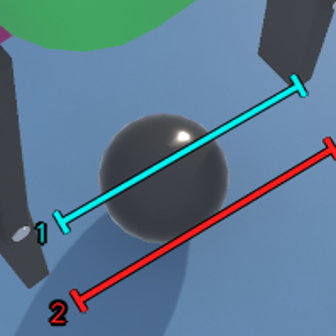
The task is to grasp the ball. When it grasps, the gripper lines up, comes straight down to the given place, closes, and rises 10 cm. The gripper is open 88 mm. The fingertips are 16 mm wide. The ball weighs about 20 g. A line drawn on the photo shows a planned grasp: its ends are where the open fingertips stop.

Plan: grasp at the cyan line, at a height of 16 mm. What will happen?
It's held firmly, and lifts cleanly.
